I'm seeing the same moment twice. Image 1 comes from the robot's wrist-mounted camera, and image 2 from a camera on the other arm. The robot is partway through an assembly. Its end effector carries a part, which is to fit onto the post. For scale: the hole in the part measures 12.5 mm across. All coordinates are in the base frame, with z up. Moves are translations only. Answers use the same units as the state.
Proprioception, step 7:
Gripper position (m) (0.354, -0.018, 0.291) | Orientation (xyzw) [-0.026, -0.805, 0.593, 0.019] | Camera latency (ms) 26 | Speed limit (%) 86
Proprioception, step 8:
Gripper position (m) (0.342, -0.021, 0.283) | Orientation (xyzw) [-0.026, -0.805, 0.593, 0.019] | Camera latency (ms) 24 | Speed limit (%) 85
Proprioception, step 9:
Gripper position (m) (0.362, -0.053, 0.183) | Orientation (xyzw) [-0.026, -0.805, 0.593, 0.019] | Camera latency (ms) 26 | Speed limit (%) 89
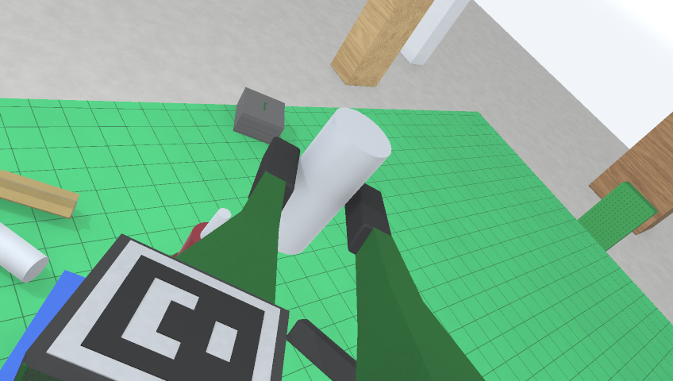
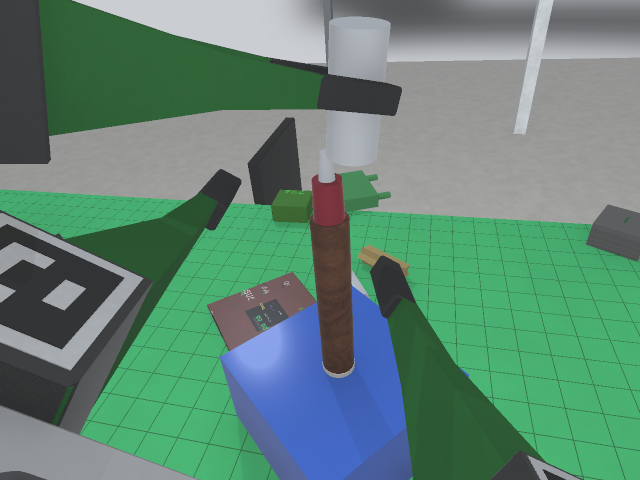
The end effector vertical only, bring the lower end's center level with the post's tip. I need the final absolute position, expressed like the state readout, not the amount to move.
(0.362, -0.053, 0.180)
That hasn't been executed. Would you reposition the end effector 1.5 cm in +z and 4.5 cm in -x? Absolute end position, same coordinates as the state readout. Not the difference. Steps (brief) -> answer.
Now at (0.362, -0.053, 0.183)
Move by (-0.045, 0.000, 0.015)
x: 0.362 - 0.045 = 0.317
y: -0.053 + 0.000 = -0.053
z: 0.183 + 0.015 = 0.198
Answer: (0.317, -0.053, 0.198)
